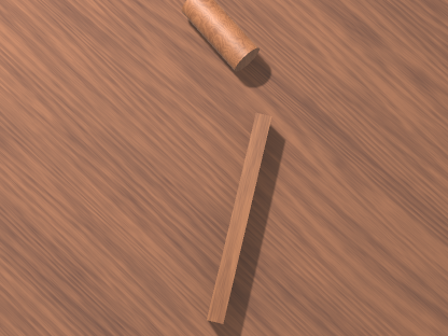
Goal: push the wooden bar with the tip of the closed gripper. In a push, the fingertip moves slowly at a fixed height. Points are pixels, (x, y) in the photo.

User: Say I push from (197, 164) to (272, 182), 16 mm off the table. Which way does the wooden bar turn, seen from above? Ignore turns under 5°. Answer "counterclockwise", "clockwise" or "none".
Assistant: clockwise

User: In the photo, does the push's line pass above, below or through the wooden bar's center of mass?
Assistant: Above it

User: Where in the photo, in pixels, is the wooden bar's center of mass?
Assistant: (239, 217)
